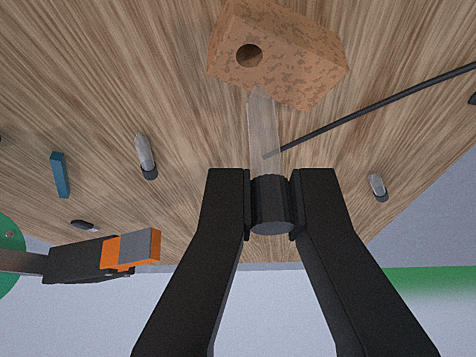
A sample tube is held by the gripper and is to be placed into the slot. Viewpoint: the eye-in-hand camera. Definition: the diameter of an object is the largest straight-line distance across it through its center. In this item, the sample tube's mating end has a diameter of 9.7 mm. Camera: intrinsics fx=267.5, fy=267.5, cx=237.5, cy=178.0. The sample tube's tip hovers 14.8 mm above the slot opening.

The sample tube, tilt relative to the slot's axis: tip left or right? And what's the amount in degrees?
Left, 2.1°
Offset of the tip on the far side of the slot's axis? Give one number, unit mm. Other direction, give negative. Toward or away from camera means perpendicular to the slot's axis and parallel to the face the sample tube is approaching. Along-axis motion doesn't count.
2.2
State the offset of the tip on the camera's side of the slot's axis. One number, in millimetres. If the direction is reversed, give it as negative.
-2.2
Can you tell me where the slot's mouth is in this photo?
[249, 56]
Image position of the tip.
[258, 86]
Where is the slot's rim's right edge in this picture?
[262, 55]
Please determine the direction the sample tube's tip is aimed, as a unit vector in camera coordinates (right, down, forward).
[-0.04, -0.87, 0.48]
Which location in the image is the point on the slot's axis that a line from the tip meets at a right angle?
[250, 82]
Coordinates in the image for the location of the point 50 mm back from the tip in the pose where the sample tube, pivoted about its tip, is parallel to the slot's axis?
[264, 213]
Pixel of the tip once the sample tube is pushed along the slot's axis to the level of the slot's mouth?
[256, 60]
